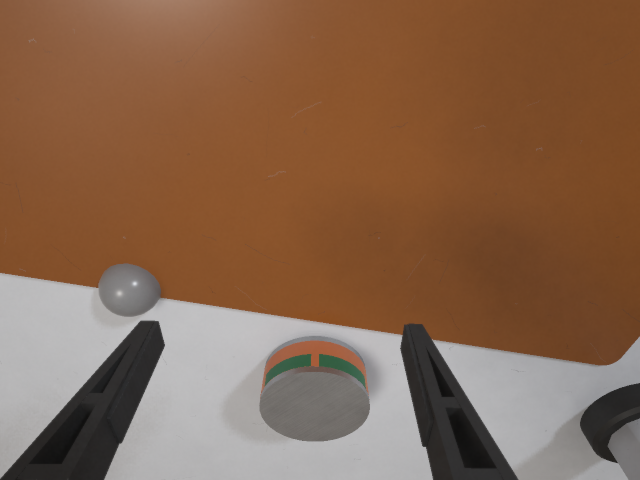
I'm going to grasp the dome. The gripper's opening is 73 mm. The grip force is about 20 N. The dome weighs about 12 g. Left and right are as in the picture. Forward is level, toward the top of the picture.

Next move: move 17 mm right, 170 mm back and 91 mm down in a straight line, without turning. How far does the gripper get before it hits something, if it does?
All the way
